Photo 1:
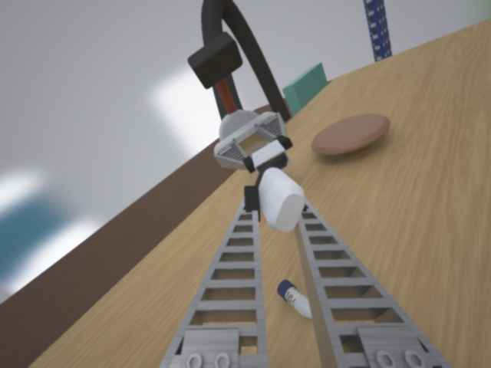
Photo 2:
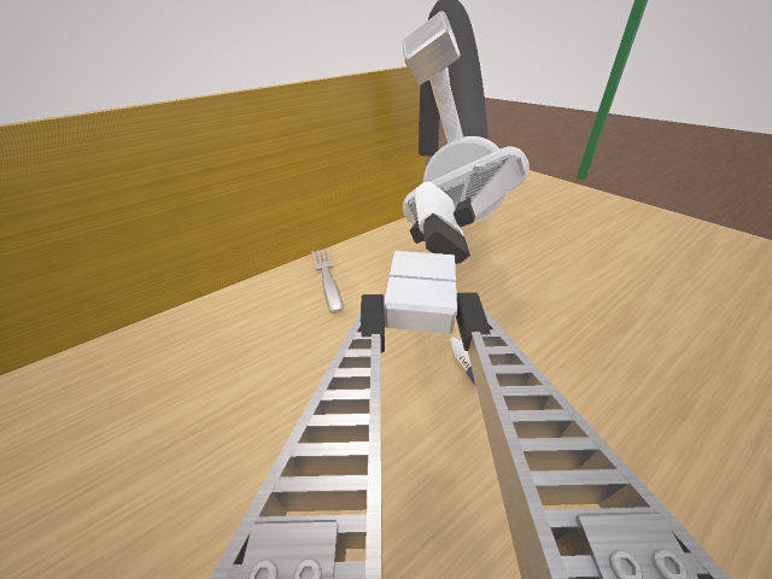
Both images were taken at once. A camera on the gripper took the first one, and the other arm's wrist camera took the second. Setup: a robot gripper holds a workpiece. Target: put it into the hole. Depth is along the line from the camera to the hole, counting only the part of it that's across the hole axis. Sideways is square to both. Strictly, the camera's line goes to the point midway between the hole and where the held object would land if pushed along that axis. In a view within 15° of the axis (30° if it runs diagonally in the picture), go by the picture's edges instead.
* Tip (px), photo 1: (264, 179)
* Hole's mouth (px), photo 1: (273, 165)
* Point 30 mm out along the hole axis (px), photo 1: (281, 182)
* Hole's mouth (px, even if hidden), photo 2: (423, 265)
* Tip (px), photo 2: (446, 250)
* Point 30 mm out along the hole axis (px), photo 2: (425, 231)
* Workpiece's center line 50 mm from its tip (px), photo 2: (434, 198)
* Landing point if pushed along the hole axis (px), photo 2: (446, 267)
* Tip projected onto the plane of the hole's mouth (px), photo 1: (262, 172)

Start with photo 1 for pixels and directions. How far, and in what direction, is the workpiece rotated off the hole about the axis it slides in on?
39 degrees counterclockwise

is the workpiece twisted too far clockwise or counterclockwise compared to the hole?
counterclockwise

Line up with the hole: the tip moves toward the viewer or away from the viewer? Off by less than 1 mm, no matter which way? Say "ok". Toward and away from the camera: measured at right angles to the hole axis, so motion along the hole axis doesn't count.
Toward

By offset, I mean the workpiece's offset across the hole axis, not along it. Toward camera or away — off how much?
2 mm away from the camera.

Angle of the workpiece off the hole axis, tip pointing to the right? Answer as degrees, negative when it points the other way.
-8

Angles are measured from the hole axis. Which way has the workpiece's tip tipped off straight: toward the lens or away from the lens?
Away from the lens, by 5°.

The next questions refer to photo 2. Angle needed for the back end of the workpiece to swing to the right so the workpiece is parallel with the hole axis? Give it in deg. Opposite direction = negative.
8

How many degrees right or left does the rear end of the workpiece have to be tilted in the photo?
8° right.
